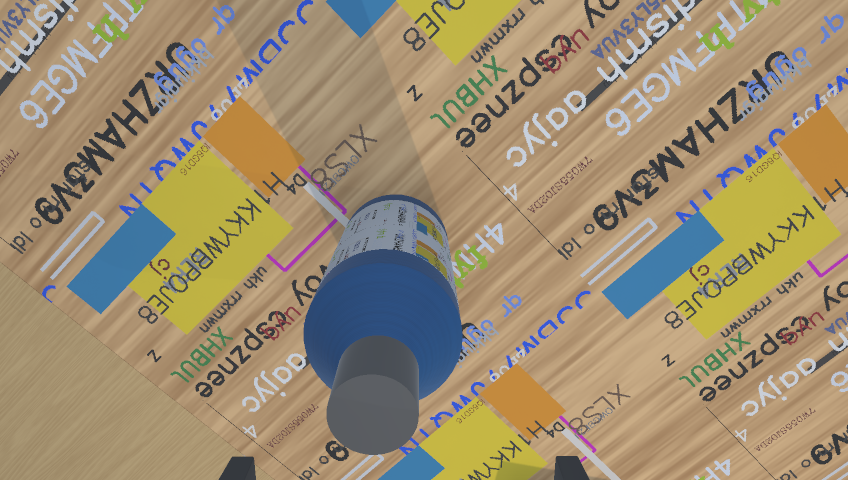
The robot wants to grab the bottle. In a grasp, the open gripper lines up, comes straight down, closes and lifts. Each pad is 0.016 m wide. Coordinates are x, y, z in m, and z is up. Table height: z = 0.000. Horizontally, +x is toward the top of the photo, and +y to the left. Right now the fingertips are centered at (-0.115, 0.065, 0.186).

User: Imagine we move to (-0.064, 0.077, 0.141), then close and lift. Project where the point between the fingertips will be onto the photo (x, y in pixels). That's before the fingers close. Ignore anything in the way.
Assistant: (370, 258)

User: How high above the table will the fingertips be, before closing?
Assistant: 0.141 m

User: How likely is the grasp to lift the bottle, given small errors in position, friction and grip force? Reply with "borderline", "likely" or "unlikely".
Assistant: unlikely

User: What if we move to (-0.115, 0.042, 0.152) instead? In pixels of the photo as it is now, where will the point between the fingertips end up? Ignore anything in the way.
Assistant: (474, 410)

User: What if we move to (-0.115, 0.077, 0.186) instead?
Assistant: (363, 479)
